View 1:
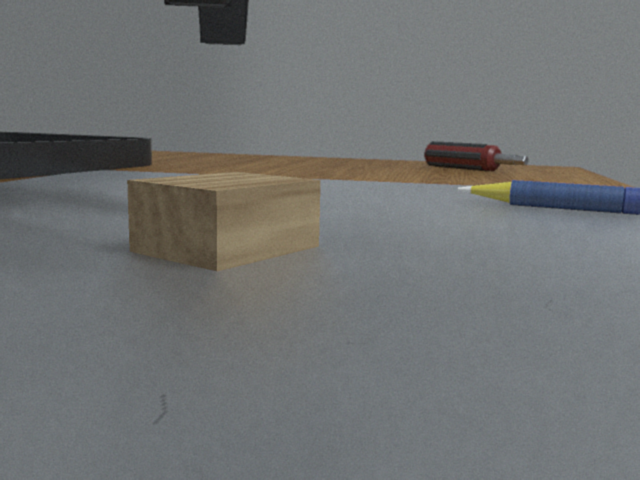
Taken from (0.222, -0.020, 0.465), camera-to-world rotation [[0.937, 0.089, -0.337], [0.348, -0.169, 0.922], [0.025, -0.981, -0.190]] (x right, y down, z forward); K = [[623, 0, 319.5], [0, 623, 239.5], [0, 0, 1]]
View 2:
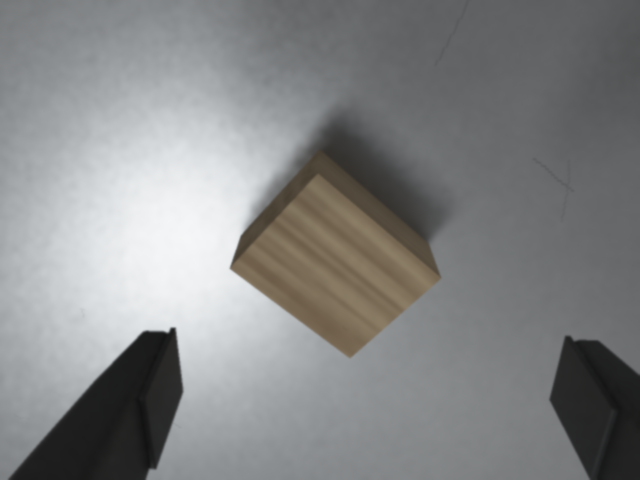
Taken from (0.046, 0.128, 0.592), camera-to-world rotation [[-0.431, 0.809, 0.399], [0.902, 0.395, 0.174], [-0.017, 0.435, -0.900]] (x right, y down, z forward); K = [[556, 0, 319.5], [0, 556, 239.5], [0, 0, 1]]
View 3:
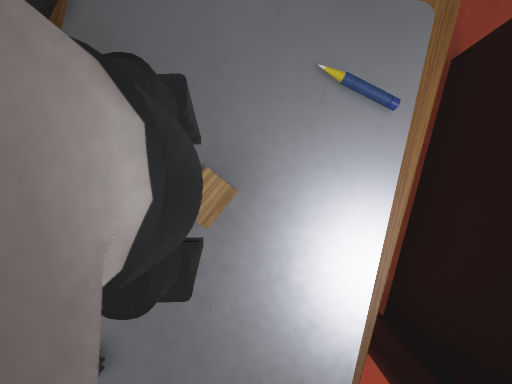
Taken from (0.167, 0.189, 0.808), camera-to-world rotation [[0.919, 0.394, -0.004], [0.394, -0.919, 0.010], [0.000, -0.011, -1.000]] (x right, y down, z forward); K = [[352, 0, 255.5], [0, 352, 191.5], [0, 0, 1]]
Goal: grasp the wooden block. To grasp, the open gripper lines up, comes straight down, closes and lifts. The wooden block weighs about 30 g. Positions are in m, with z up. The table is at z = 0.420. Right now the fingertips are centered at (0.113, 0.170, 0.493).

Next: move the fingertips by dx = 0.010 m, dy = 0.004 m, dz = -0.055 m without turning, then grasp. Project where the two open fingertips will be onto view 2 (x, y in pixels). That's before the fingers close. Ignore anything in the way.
(222, 278) and (483, 284)

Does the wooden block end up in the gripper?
Yes
